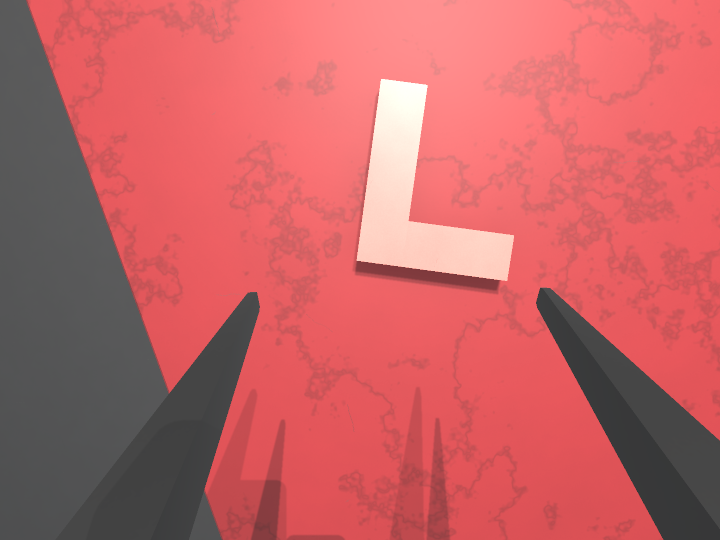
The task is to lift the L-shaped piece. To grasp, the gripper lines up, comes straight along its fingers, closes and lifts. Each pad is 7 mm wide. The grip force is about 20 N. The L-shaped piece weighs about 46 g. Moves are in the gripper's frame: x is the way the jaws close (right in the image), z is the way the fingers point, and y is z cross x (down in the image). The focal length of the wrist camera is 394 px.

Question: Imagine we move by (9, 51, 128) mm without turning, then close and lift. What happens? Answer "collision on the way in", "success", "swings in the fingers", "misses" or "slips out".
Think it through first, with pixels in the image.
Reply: Open fingertips: (327, 242) and (460, 240)
Their height above the table: -22 mm
Way in: a finger hits the L-shaped piece at (478, 276).
Answer: collision on the way in
